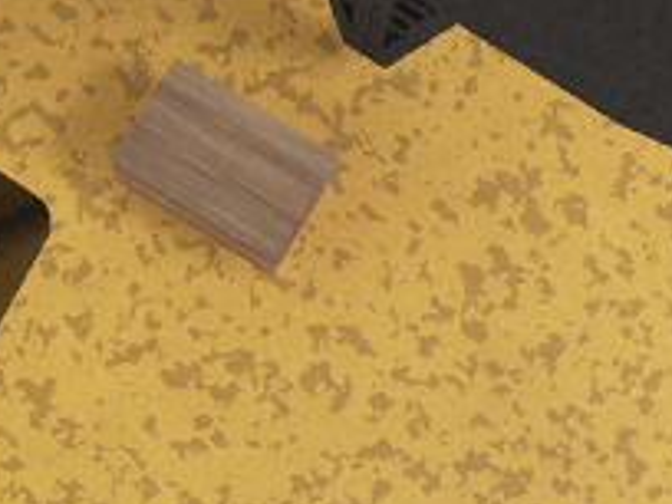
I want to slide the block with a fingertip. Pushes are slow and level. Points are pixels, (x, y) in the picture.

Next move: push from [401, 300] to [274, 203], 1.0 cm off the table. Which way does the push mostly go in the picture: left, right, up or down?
left

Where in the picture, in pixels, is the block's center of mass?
[224, 168]

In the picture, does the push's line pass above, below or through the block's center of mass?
Through it

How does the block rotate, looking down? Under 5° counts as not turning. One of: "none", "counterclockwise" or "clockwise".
none
